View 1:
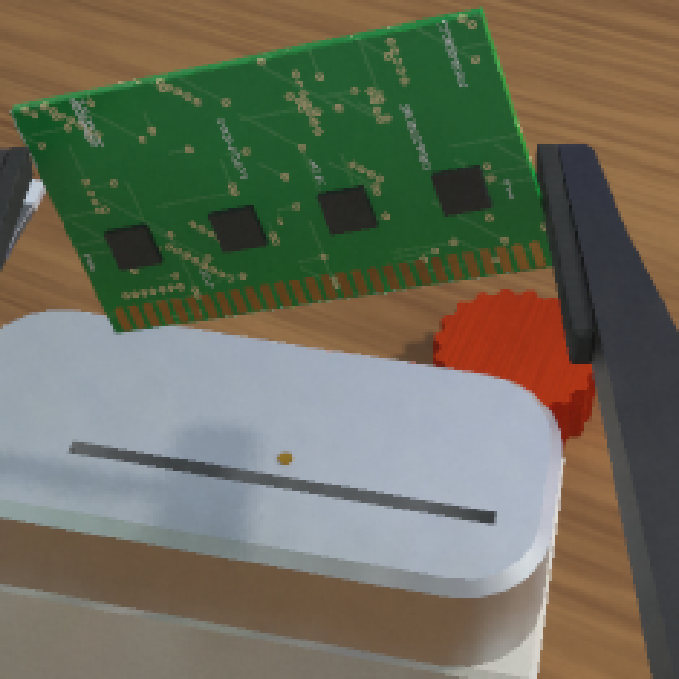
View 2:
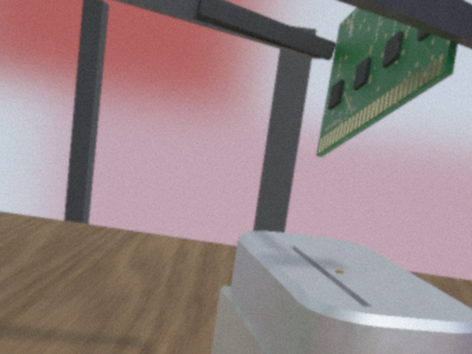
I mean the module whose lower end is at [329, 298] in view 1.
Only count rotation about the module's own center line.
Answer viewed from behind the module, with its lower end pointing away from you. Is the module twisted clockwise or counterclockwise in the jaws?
clockwise
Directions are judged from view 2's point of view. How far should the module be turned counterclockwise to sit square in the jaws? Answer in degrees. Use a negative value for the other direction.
-11.0
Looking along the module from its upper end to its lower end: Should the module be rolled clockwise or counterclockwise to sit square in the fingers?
counterclockwise
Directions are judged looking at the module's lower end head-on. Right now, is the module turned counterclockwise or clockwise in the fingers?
counterclockwise
